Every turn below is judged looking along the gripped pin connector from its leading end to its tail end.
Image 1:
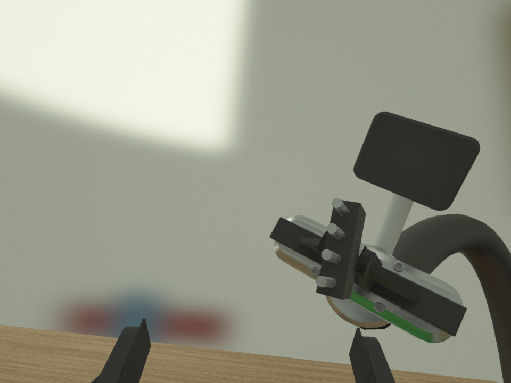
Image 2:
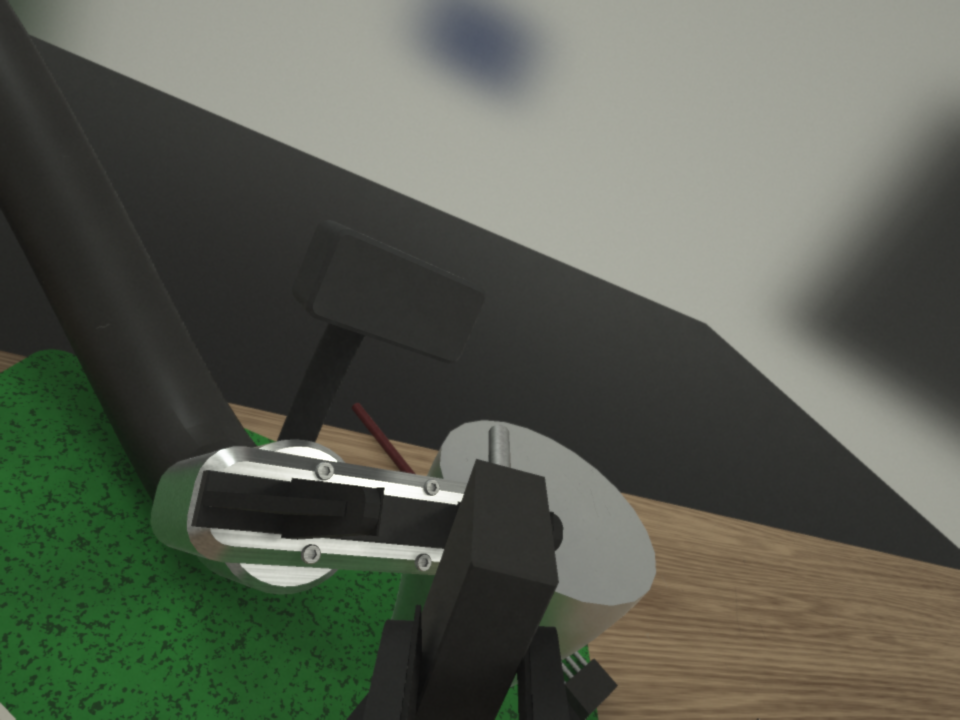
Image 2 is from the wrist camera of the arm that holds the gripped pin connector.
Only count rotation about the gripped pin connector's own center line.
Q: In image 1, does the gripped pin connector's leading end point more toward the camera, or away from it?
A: Toward

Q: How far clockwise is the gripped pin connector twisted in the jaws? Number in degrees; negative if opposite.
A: -15

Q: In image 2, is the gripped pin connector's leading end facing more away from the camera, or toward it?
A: Away

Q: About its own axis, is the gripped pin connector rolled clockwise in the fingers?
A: No
